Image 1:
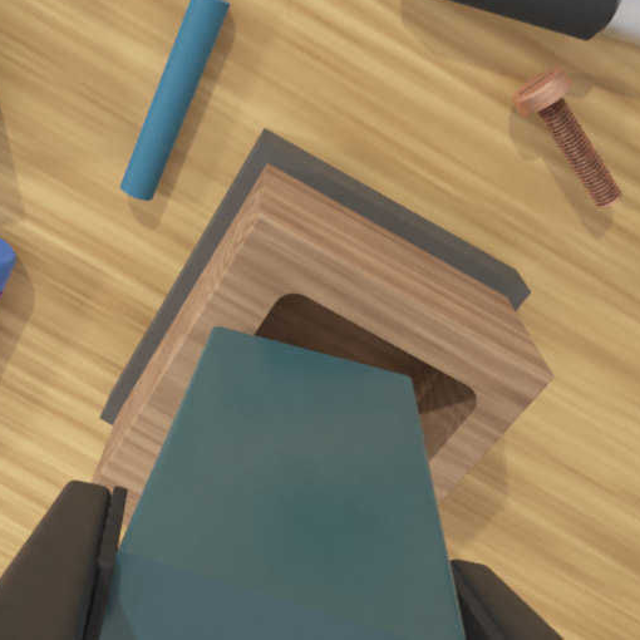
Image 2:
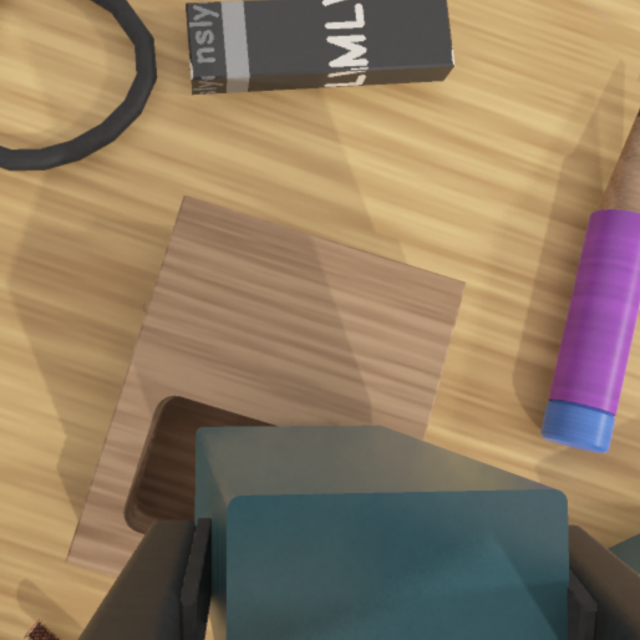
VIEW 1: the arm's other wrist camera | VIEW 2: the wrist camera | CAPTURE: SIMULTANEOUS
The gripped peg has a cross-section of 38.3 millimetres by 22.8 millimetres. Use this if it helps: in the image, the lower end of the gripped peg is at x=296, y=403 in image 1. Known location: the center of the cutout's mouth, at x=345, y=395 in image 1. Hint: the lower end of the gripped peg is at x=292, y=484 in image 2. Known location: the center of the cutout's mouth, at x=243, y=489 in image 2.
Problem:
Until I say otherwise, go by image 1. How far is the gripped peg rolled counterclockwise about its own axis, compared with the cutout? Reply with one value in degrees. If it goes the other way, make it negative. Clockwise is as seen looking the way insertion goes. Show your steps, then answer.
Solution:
Across its tip, its midline runs from x=199, y=377 to x=396, y=431
Matched to the cutout, that would run from x=209, y=352 to x=383, y=454
So it's rolled about 17° counterclockwise
=> 17

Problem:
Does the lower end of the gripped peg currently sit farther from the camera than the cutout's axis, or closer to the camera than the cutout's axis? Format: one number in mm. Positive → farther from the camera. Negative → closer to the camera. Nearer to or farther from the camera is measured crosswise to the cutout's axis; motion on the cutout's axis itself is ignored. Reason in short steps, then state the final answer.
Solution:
Tip at x=296, y=403, cutout at x=345, y=395
Gap along the axis ≈ 5.1 mm
Pushed straight in, it lands at x=296, y=390
Its miss has a component of 6.7 px closer to the camera
Scale that way ≈ 4.44 px/mm
Offset = 6.7 / 4.44 = 1.5 mm
=> -1.5

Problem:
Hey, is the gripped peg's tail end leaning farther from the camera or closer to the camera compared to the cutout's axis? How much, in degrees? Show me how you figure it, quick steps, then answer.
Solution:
Tip at x=296, y=403
50 mm back along its center line: x=277, y=570
If it were straight, that would be at x=293, y=597
The difference has a component of 25.0 px closer to the camera
At about 5.86 px/mm, that's 25.0 / 5.86 = 4.3 mm
Its tail end leans asin(4.3 / 50) = 5° that way, so its tip points farther from the camera
=> closer, 5 degrees
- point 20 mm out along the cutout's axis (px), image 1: x=351, y=454
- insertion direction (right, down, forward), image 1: [0.16, -0.40, 0.90]
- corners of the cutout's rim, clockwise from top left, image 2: x=161, y=390, x=365, y=452, x=327, y=589, x=118, y=526
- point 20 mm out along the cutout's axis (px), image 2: x=248, y=501
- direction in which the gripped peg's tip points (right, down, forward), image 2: [-0.13, 0.05, 0.99]
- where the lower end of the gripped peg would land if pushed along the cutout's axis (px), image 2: x=290, y=481
